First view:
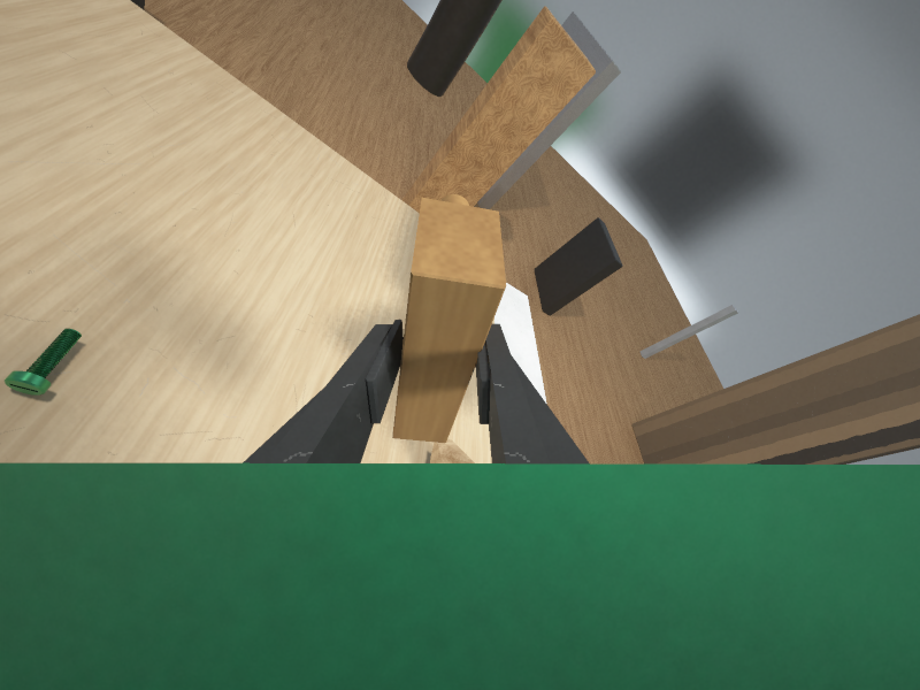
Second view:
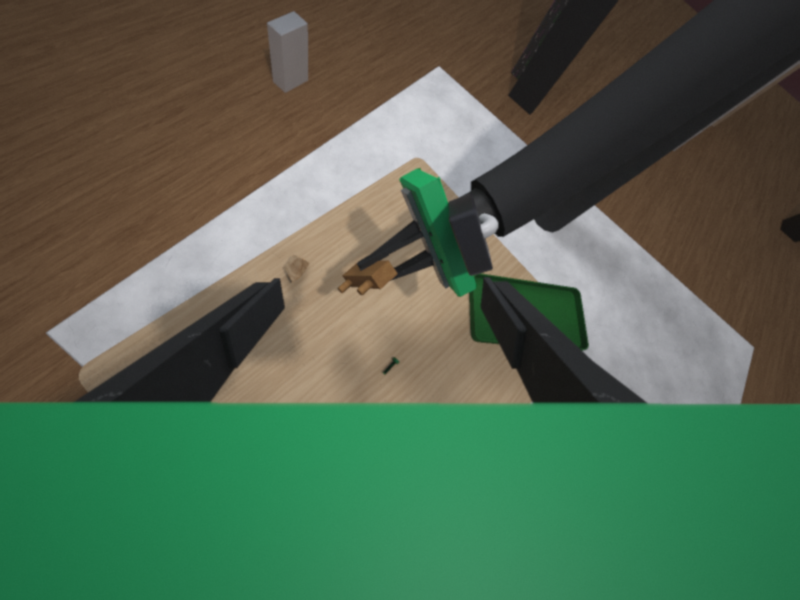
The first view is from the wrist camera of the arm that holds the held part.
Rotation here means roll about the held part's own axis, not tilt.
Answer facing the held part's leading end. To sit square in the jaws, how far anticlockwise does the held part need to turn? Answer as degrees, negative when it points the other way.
-11

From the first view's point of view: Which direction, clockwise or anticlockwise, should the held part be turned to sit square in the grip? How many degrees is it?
Anticlockwise, 11 degrees
